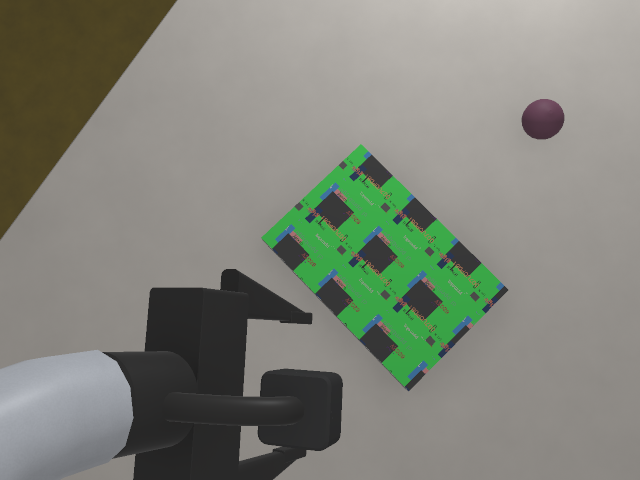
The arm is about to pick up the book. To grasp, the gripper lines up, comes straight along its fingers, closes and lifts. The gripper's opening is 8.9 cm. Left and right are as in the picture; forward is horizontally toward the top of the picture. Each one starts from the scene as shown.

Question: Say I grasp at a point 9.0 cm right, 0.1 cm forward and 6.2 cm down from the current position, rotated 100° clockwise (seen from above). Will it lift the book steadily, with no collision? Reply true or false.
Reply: false

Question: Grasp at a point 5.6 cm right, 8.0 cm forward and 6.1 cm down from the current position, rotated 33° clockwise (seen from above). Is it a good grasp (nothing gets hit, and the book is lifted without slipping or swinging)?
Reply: No.

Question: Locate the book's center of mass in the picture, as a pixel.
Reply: (382, 264)

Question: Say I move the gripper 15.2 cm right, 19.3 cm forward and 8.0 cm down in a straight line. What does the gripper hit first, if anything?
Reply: The book
